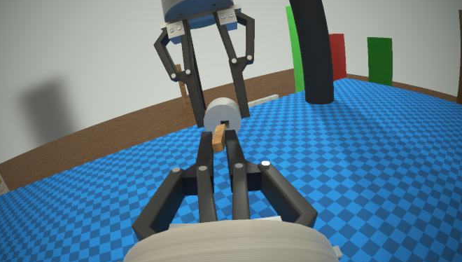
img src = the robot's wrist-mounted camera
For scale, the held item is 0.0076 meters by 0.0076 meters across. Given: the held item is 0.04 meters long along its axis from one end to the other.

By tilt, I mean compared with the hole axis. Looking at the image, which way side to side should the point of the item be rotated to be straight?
Left

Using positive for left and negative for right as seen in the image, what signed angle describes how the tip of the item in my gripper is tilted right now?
-2°

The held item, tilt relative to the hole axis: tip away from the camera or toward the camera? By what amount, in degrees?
Away, 5°

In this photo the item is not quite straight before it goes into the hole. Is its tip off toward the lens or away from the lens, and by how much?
Away from the lens, 5°

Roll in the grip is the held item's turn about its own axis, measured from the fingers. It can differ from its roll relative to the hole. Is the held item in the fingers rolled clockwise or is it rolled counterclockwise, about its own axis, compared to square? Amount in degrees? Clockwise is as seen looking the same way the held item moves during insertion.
Can't tell exactly from this view: somewhere between 8° counterclockwise and 40° counterclockwise. I'd look again from closer, or from another side.

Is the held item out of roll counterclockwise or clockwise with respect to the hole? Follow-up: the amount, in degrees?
Can't tell exactly from this view: somewhere between 10° clockwise and 22° counterclockwise. A closer look or another angle would help.

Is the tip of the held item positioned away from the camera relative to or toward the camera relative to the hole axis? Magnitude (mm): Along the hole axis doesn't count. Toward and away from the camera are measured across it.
Toward, 1 mm
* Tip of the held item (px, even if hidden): [222, 128]
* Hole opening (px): [224, 124]
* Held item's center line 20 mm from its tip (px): [220, 136]
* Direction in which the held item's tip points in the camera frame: [0.09, -0.35, 0.93]
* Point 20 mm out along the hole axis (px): [224, 134]
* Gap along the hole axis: 11 mm
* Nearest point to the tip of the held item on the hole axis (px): [224, 129]
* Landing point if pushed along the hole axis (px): [222, 123]
